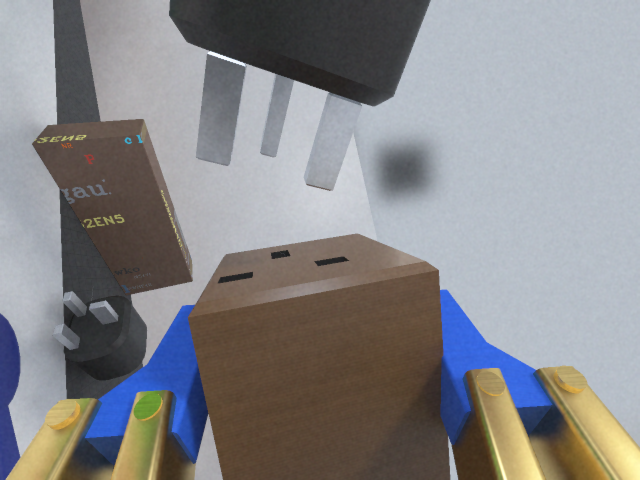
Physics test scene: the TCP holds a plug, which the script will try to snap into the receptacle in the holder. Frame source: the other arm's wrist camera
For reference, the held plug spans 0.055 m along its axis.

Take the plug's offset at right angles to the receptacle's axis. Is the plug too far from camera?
No

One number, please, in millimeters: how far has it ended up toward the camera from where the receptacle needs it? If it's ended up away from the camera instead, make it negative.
+2.3 mm

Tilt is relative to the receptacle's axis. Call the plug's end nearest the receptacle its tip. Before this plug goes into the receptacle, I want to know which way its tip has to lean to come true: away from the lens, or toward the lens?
Toward the lens

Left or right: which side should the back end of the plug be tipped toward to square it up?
Left
